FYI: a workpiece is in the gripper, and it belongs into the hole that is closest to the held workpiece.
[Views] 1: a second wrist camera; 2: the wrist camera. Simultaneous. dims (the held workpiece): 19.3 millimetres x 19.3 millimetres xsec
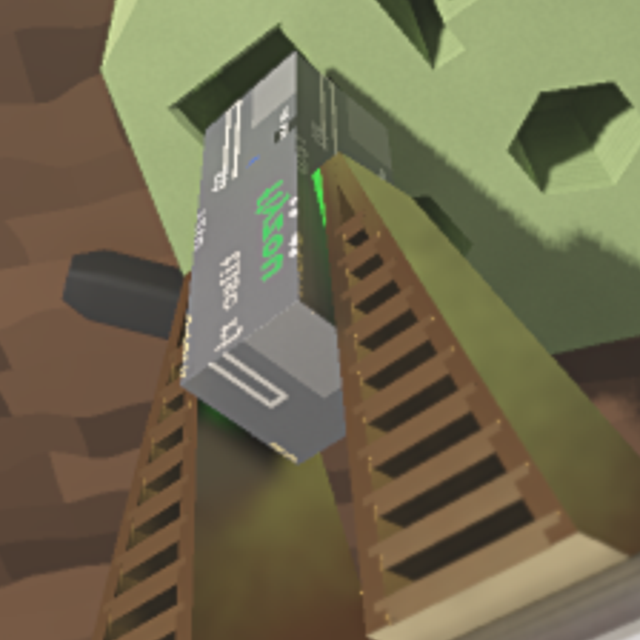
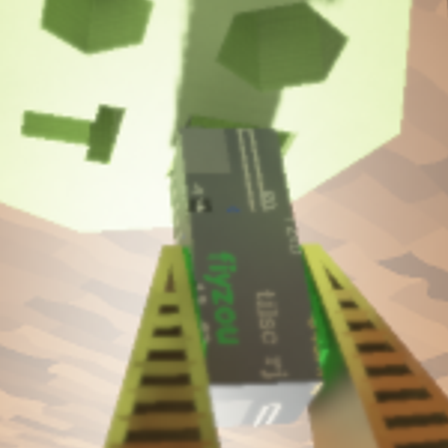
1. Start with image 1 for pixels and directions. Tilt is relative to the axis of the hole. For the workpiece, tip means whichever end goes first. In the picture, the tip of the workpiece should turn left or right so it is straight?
left
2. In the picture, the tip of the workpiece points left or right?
right
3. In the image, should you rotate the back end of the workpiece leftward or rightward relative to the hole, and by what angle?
Rightward, 3°
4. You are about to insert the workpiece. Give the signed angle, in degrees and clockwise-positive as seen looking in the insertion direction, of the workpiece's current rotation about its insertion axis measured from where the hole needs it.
-7°
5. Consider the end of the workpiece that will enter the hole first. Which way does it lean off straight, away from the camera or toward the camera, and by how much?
Toward the camera, 6°
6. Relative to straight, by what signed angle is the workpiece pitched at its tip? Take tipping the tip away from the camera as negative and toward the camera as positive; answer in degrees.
+6°
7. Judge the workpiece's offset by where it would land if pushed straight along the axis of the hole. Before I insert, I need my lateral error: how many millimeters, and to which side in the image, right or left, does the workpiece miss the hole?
3.8 mm, right
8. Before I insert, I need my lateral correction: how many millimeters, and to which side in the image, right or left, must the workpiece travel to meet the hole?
3.8 mm, left
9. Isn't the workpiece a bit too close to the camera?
No
